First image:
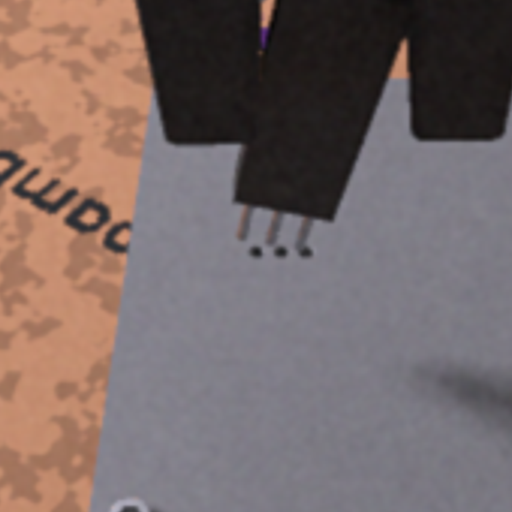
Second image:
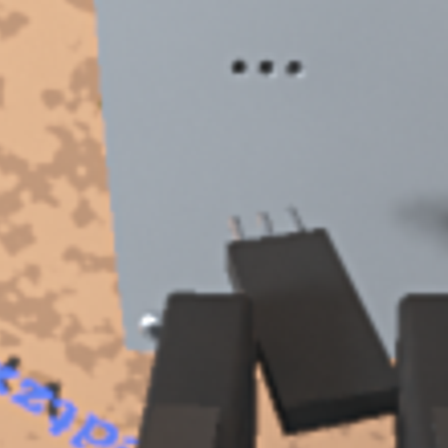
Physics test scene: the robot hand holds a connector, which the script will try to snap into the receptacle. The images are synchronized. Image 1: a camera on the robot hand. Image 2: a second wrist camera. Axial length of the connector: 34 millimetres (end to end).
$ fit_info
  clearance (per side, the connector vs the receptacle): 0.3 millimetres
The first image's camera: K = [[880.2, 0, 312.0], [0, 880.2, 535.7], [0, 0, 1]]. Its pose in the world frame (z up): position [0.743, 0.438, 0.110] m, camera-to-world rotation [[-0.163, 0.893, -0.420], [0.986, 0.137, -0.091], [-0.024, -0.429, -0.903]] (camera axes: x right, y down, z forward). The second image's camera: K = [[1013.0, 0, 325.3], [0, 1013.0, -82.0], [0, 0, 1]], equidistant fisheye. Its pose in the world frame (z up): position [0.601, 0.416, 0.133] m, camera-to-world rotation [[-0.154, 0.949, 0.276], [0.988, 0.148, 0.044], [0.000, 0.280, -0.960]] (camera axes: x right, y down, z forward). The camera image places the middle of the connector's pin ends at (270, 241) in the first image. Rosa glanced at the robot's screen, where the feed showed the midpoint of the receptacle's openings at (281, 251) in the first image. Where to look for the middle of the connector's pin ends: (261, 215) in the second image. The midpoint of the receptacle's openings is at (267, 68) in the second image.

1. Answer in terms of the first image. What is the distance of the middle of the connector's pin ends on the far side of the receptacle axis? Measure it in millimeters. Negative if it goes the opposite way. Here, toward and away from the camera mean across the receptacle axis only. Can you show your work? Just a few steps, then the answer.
The first image: tip at (270, 241), receptacle at (281, 251)
The second image: tip at (261, 215), receptacle at (267, 68)
Let g be the gap along the axis, d the offset away from the first image's camera, and s the offset to the right in the first image
s ≈ -1.4 mm
In the first image it looks 1.2 mm out along the axis: 0.69 g + 0.73 d + 0.01 s = 1.2
In the second image it looks 17.6 mm out along the axis: 0.42 g - 0.88 d - 0.2 s = 17.6
Solving: g = 15.0 mm, d = -12.5 mm
Answer: -12.5
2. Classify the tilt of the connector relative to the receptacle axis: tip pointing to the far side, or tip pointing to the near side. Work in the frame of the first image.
Far side
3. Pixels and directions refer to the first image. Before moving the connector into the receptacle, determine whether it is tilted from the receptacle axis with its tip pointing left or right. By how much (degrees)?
Left, 16°
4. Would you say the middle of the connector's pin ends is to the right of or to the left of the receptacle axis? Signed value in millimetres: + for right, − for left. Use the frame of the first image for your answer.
-1.4
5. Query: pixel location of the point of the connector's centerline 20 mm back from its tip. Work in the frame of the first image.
(312, 104)
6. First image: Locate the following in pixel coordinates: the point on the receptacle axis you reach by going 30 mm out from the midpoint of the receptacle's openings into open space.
(266, 55)
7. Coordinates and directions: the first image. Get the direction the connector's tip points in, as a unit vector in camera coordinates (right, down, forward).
[-0.25, 0.38, 0.89]
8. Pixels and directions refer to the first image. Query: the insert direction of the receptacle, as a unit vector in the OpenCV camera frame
[0.02, 0.43, 0.90]
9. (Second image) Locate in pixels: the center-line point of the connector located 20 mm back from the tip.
(304, 320)
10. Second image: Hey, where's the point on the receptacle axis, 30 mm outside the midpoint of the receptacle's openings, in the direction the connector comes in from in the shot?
(252, 192)
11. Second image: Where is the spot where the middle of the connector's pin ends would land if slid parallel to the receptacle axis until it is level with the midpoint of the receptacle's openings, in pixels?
(268, 154)
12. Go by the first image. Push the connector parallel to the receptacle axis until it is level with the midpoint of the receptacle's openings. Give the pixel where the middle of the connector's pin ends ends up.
(277, 322)
